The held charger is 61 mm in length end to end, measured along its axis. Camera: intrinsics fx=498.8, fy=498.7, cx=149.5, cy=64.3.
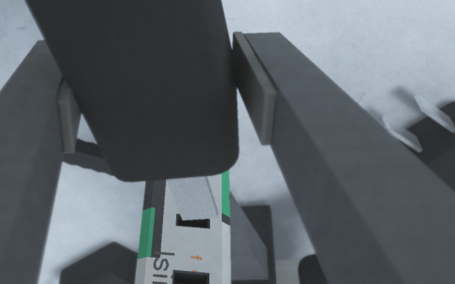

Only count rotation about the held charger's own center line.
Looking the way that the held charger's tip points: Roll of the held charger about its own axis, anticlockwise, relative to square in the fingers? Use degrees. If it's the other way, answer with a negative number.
-8
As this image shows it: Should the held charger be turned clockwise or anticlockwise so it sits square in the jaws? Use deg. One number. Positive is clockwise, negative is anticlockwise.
-8
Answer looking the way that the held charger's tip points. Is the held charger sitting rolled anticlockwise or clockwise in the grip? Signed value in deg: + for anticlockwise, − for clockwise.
-8
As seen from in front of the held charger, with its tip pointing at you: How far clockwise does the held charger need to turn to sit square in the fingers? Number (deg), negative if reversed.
8
